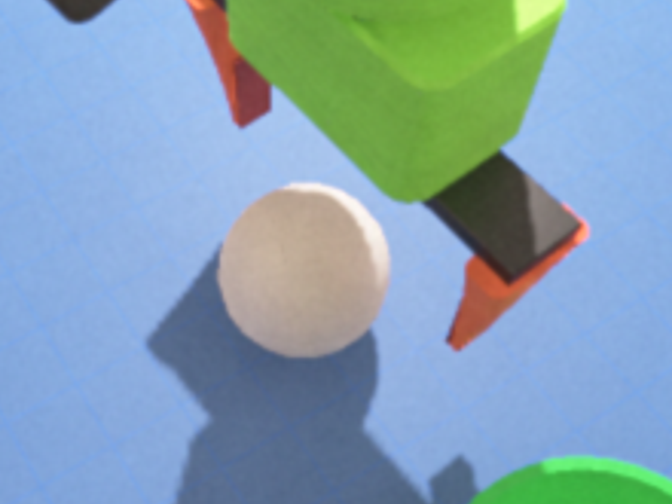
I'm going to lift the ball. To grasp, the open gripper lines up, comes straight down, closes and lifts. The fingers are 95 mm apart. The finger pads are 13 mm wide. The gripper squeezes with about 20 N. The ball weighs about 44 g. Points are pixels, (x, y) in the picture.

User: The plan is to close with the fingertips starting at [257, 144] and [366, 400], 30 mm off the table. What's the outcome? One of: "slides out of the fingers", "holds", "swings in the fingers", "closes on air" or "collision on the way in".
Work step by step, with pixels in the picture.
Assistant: Way in: clear.
The fingers overlap it by 22 mm from their tips.
Width at the pads: 50 mm
Once gripped, the pads press on it about 10° from head-on.
Weight: about 44 g
Center of mass: [304, 272], 2 mm horizontally from the middle of where it's gripped
The pads can hold that.
Answer: holds
